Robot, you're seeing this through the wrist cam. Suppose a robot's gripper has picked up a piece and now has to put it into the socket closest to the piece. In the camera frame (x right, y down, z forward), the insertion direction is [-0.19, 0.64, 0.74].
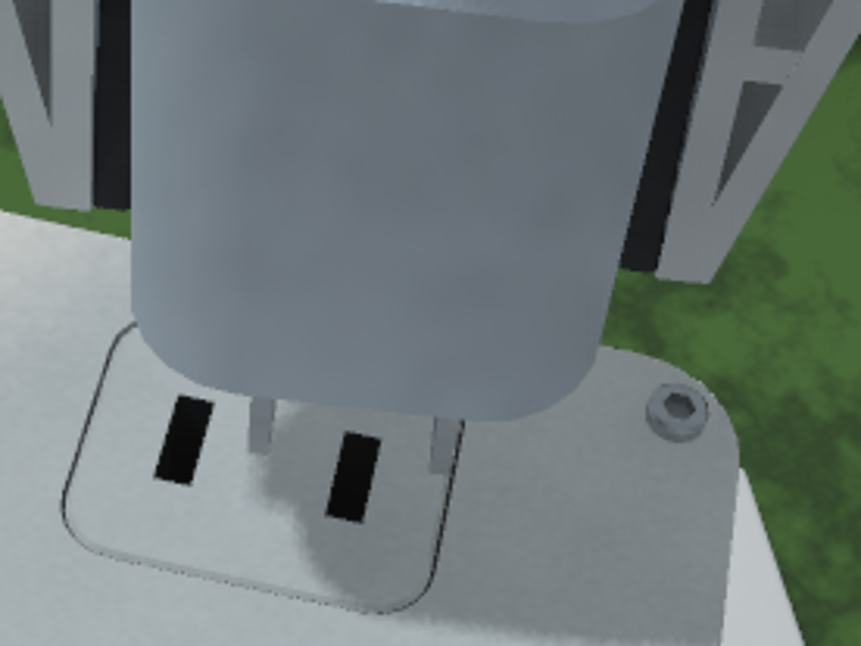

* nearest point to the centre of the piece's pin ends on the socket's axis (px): (280, 393)

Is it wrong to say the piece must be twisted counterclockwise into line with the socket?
Yes
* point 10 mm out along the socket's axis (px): (282, 380)

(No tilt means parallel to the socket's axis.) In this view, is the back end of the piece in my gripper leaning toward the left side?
Yes
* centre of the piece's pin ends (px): (353, 429)

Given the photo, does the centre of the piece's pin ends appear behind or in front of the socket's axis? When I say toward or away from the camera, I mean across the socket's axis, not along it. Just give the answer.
in front

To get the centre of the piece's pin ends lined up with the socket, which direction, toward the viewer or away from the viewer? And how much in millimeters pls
away, 2 mm

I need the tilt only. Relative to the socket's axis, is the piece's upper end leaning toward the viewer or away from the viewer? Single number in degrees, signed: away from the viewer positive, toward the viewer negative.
-1
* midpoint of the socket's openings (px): (269, 458)
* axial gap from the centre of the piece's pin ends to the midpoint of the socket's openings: 8 mm
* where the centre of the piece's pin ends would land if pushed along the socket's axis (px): (339, 493)
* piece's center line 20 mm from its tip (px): (373, 259)
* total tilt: 3°
